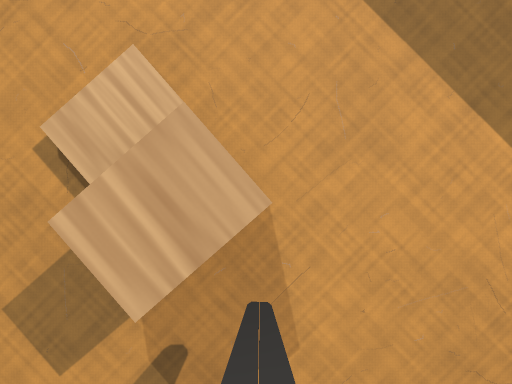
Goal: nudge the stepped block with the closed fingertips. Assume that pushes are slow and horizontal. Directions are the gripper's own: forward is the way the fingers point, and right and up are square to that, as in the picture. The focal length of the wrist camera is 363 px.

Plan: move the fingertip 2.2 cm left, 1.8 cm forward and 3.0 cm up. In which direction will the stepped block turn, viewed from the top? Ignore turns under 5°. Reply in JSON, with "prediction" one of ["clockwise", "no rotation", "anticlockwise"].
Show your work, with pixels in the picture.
The push goes from (259, 306) to (195, 200).
In the picture, it goes mostly up.
The center of mass is at (170, 190). Projected to the push's height, it's at (158, 190).
The push's line passes right of the center of mass.
Pushing up, right of the center of mass, turns it counterclockwise.
Answer: {"prediction": "anticlockwise"}
